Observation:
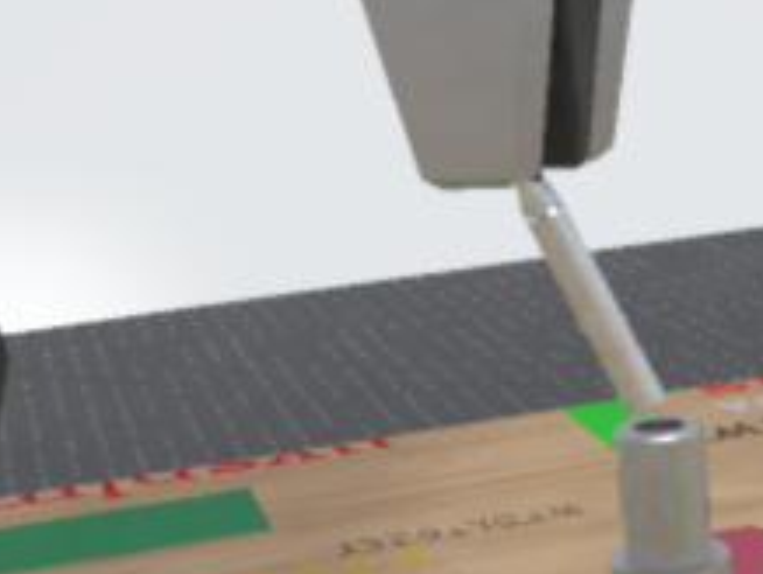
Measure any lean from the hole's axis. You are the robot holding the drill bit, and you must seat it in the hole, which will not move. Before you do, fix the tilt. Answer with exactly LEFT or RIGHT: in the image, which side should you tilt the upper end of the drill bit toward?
RIGHT

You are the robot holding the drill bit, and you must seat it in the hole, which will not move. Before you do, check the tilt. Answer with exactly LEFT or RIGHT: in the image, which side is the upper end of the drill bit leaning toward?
LEFT

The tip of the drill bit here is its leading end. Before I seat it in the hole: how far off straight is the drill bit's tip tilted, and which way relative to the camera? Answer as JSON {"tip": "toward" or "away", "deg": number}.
{"tip": "away", "deg": 8}

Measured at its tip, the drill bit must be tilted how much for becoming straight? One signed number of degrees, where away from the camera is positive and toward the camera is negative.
-8°

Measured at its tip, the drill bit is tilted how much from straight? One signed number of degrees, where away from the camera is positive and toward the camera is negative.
+8°

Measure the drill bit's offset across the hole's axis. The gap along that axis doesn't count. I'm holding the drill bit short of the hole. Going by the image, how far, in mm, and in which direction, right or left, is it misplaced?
1.1 mm, left

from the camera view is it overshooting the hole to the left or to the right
to the left

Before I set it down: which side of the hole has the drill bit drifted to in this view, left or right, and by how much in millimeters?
Left, 1.1 millimeters
